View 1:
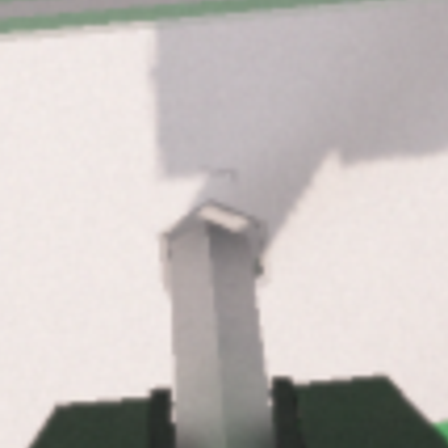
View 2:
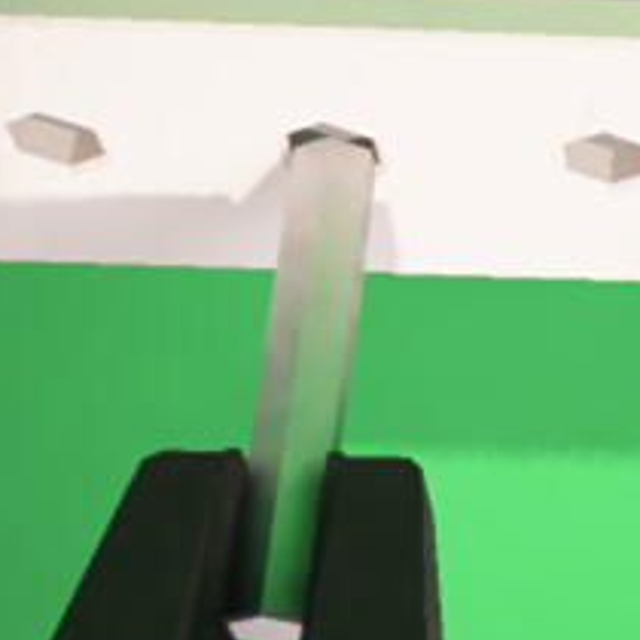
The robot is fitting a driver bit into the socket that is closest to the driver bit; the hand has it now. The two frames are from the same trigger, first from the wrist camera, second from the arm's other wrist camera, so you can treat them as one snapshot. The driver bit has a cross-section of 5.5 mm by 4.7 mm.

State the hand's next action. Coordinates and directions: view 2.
It's lined up and straight, so guide it straight in.
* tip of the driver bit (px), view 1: x=210, y=259
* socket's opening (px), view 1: x=215, y=257
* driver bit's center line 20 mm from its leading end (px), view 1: x=224, y=422
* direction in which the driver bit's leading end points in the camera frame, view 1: [-0.02, -0.21, 0.98]
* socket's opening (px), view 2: x=332, y=155
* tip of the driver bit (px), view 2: x=336, y=156
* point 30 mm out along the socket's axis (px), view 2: x=269, y=594
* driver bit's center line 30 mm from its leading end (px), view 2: x=274, y=596
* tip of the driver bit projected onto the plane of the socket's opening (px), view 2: x=337, y=154
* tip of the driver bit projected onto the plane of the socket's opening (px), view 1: x=210, y=258
